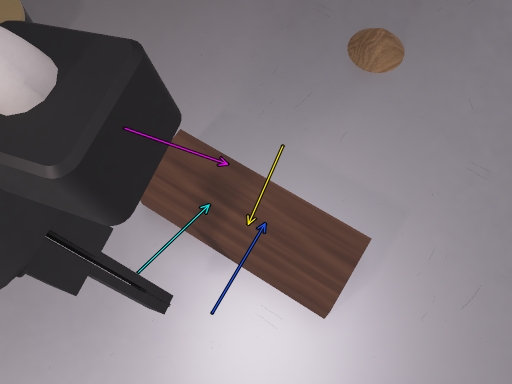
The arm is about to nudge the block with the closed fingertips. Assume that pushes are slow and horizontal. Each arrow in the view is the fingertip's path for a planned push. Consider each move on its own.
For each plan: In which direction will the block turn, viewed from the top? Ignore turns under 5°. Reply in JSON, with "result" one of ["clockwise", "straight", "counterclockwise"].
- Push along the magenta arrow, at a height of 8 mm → {"result": "clockwise"}
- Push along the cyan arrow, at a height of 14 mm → {"result": "clockwise"}
